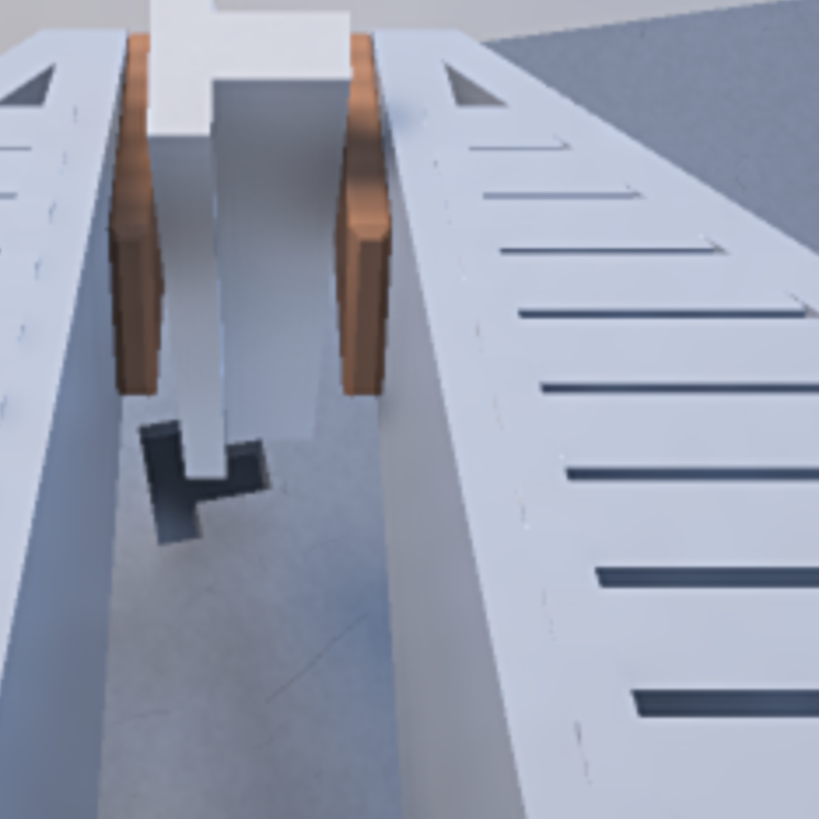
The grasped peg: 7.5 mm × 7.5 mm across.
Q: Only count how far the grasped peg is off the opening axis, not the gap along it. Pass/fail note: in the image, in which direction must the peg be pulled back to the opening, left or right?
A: Left
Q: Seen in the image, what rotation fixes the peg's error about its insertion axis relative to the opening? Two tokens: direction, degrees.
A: anticlockwise 11
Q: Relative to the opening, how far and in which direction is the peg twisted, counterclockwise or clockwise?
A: It's twisted 11° clockwise.
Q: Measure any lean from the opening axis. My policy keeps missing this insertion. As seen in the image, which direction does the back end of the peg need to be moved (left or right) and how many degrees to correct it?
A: Right, 5 degrees
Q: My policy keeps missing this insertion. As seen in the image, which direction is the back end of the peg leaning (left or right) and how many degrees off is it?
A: Left, 5 degrees
